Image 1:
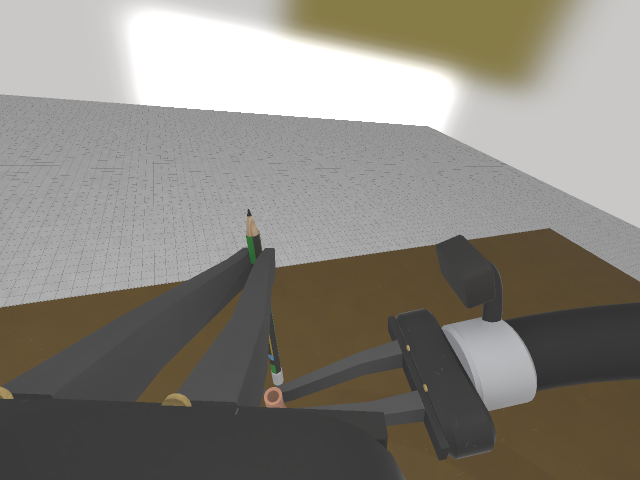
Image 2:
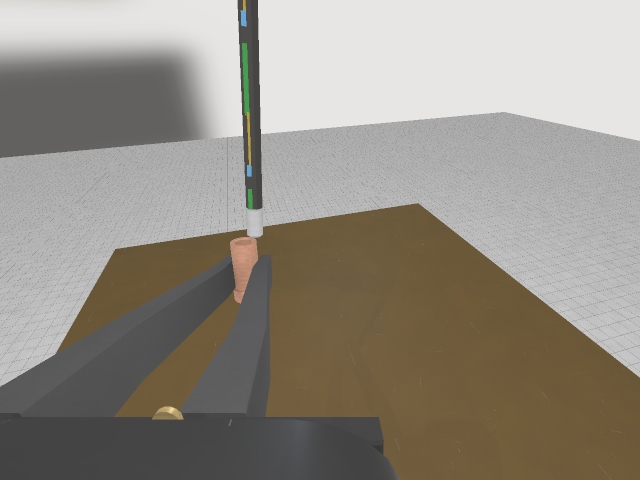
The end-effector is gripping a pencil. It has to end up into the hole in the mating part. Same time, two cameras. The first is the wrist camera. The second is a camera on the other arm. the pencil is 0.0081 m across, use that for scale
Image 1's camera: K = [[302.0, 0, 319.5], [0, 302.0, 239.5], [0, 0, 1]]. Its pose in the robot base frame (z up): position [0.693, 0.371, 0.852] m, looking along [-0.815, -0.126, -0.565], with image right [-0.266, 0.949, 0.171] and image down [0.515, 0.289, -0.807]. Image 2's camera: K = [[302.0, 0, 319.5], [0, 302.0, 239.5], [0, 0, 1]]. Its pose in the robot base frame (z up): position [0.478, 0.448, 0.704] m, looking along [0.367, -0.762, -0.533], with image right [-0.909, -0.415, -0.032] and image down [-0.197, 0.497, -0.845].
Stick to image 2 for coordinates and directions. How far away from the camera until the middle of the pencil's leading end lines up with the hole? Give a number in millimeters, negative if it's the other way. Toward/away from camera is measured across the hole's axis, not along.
+7.0
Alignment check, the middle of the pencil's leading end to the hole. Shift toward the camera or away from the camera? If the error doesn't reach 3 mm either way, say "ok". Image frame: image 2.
Away
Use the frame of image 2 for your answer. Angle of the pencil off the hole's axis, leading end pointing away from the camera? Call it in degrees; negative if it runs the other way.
+1
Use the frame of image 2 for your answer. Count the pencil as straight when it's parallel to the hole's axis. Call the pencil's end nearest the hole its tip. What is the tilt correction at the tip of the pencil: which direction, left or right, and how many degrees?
Right, 4°
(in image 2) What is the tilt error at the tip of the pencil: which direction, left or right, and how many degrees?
Left, 4°
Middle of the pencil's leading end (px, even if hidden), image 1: [278, 381]
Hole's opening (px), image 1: [272, 395]
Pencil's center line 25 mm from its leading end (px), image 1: [274, 361]
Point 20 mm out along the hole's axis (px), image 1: [269, 382]
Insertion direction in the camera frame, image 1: [0.02, 0.81, 0.59]
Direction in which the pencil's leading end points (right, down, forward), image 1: [0.03, 0.84, 0.53]
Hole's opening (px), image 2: [243, 241]
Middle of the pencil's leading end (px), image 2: [255, 235]
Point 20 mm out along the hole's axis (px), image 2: [238, 205]
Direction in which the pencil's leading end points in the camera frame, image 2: [-0.05, 0.93, 0.36]
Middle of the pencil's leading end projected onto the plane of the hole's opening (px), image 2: [256, 244]
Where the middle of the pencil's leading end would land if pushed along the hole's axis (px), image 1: [279, 384]
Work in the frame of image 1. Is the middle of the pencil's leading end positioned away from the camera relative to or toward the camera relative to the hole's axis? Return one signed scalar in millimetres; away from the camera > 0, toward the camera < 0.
+7.1
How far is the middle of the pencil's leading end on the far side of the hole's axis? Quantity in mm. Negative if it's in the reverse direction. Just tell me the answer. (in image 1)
+7.1
